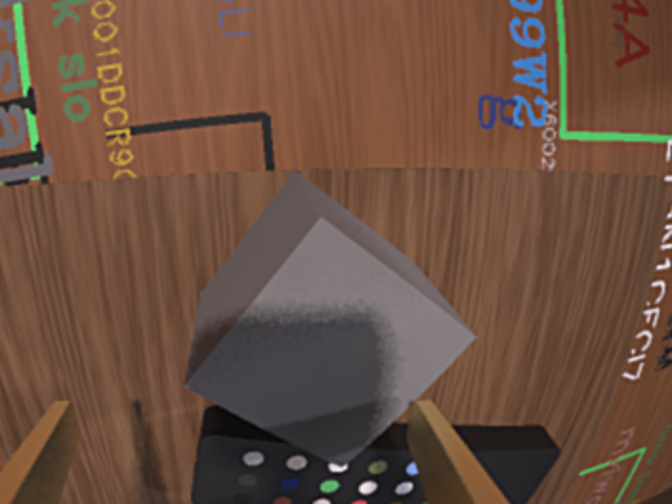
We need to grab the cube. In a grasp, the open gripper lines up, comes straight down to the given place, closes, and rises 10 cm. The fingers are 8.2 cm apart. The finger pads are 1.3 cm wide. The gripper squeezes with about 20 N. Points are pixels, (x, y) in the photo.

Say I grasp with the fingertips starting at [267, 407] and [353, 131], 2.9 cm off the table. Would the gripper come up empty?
No
